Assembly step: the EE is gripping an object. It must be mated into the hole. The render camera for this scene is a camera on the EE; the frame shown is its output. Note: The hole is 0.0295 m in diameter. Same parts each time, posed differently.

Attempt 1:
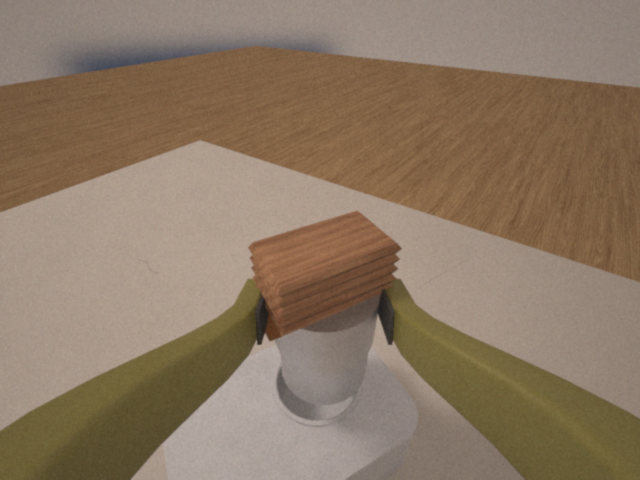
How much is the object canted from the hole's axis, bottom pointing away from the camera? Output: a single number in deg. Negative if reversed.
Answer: 0
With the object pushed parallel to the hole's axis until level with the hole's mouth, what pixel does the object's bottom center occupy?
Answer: [323, 384]
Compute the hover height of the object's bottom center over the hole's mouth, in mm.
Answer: 11.3 mm

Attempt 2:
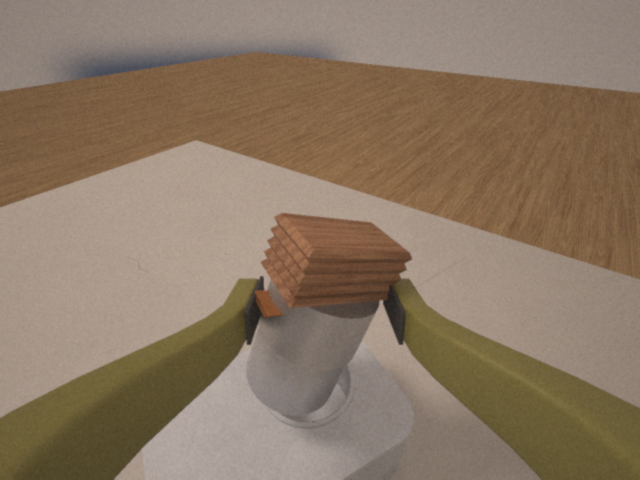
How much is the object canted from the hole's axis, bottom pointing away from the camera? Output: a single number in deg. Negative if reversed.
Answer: -10
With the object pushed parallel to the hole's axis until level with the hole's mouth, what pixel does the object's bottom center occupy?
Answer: [290, 391]
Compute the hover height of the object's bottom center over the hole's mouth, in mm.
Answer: 8.7 mm

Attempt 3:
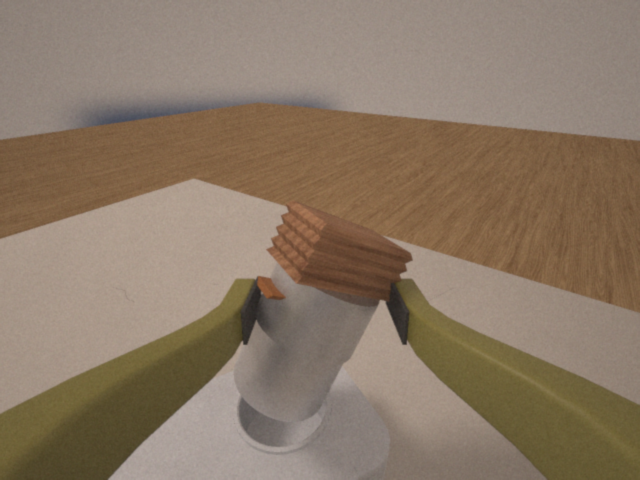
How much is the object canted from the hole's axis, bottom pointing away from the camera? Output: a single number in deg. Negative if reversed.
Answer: -12
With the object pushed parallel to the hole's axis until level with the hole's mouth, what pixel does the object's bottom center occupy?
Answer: [280, 418]
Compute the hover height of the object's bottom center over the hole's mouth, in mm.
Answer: 16.1 mm

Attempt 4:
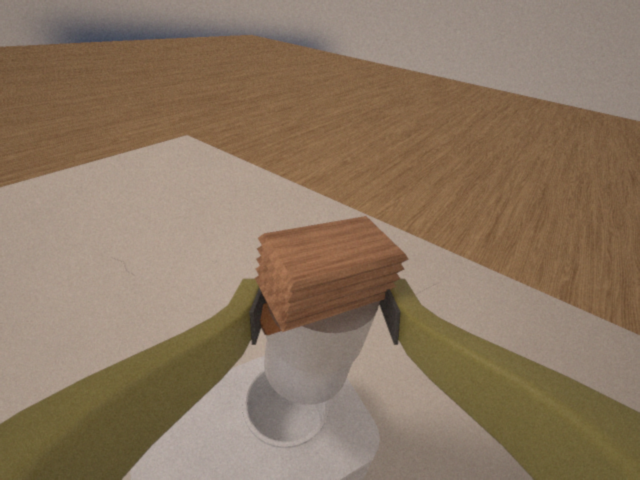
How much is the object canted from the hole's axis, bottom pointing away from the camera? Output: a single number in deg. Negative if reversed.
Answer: -1
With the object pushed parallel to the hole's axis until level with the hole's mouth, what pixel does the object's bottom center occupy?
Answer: [301, 398]
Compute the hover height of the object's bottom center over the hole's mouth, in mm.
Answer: 22.6 mm

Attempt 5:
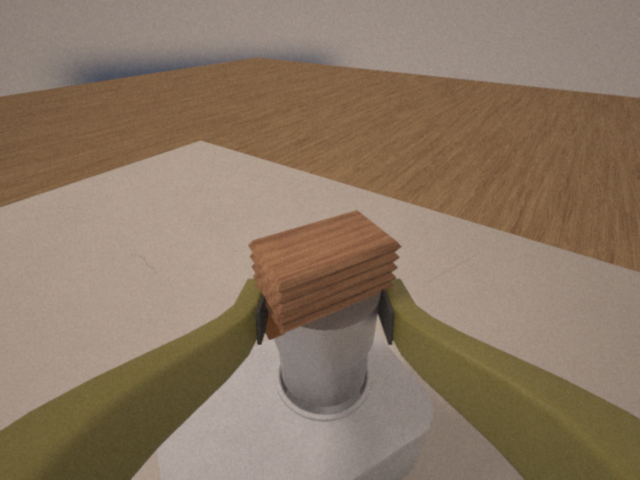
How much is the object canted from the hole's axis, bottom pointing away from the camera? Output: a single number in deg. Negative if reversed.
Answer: 0
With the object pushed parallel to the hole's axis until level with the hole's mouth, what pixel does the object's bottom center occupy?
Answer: [323, 370]
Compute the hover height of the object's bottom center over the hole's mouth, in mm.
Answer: 1.2 mm

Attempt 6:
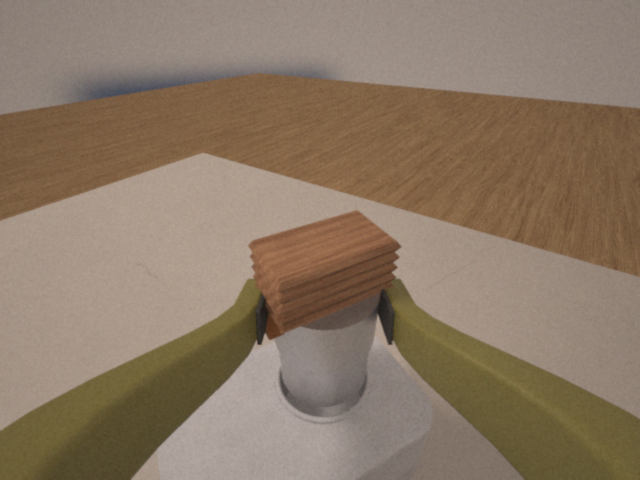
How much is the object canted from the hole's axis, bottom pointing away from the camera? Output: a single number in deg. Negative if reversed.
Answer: 2
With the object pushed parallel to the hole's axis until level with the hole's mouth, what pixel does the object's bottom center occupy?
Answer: [323, 372]
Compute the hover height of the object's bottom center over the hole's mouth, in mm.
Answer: 2.7 mm

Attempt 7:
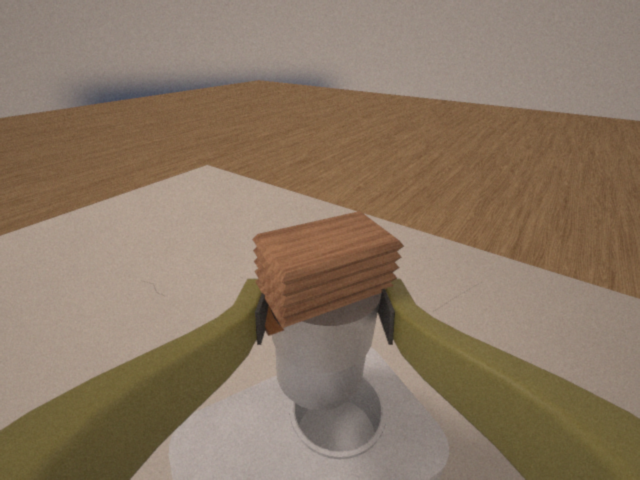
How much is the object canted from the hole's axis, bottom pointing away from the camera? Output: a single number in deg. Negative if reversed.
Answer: 0
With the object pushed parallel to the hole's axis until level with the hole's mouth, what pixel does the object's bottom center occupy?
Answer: [319, 393]
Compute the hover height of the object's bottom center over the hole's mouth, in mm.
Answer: 12.1 mm

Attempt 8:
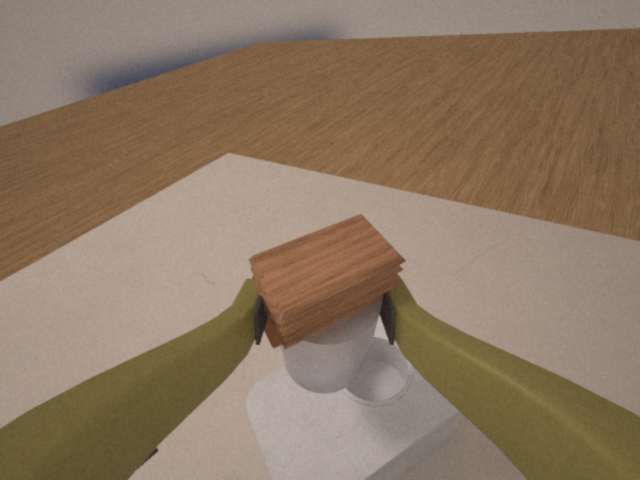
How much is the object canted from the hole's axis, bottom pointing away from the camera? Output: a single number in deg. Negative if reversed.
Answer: 8
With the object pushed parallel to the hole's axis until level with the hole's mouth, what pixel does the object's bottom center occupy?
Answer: [331, 391]
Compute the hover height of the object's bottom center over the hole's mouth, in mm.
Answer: 27.4 mm
